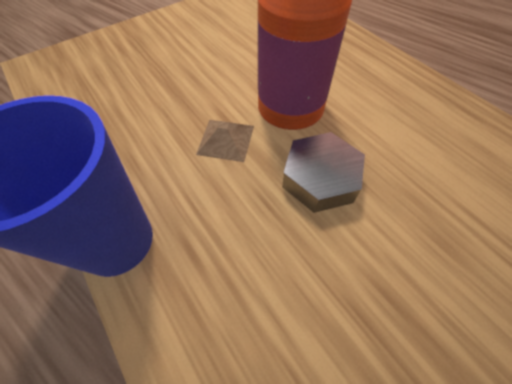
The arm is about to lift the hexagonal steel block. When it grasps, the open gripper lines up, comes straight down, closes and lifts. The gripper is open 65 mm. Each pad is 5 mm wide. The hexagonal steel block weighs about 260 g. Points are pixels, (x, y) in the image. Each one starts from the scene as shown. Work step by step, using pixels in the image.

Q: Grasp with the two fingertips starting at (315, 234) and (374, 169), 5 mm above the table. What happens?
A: Way in: clear.
The fingers overlap it by 13 mm from their tips.
They only catch its edge, so the first finger pushes it aside.
Answer: A finger catches its edge, and pushes it aside.

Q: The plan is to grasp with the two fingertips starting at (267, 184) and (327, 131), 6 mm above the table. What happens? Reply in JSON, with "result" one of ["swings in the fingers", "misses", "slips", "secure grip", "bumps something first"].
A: Way in: a finger hits the bottle at (342, 12).
Answer: {"result": "bumps something first"}

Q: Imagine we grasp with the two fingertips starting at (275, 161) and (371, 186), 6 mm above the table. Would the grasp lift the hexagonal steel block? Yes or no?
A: Way in: clear.
The fingers overlap it by 12 mm from their tips.
Width at the pads: 47 mm
Once gripped, the pads press on it head-on.
Weight: about 260 g
Center of mass: (322, 171), 0 mm horizontally from the middle of where it's gripped
The pads can hold that.
Answer: Yes

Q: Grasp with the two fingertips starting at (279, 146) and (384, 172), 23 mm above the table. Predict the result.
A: Way in: clear.
Between the pads: nothing. They close 5 mm short of it.
Answer: The fingers miss it, and close on air.

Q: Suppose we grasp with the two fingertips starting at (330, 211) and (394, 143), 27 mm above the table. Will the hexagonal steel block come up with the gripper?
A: Way in: clear.
Between the pads: nothing. They close 10 mm short of it.
Answer: No
